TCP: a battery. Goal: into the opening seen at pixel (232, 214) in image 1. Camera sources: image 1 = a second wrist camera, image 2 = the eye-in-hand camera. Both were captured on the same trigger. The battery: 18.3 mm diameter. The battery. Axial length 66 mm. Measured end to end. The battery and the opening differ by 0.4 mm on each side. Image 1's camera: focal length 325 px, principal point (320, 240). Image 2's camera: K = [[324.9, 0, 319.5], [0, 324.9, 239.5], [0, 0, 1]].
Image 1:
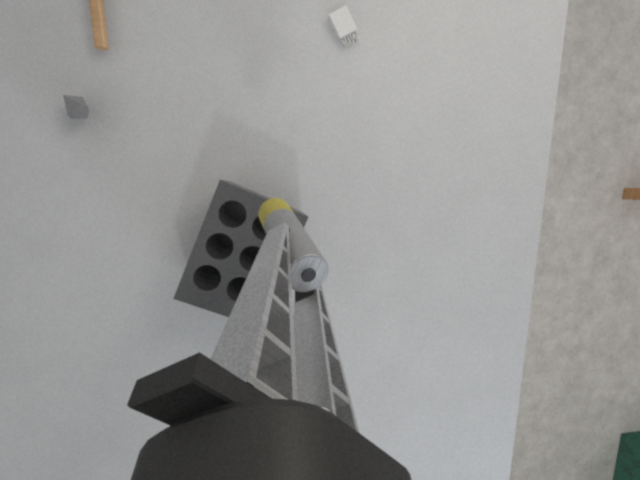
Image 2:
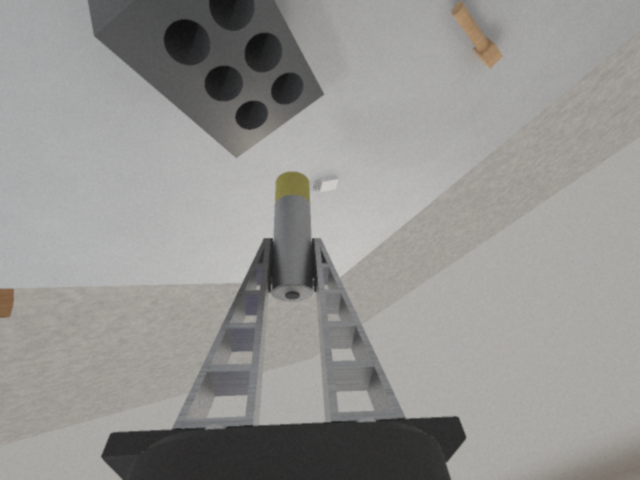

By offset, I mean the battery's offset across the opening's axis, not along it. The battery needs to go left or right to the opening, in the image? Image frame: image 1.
Left
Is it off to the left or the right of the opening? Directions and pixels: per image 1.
right
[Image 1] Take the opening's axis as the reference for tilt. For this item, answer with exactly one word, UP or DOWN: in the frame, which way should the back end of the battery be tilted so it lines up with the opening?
UP
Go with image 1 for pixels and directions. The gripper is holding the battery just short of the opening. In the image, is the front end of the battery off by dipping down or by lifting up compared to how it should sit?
up
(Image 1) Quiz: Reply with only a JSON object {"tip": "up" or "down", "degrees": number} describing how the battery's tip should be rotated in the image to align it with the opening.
{"tip": "down", "degrees": 18.5}
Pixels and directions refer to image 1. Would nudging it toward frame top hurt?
Yes
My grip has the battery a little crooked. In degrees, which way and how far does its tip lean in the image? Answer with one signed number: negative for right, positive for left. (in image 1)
10.6°
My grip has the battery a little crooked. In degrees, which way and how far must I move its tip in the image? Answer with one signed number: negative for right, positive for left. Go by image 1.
-10.6°
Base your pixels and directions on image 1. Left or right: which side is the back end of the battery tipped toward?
Right
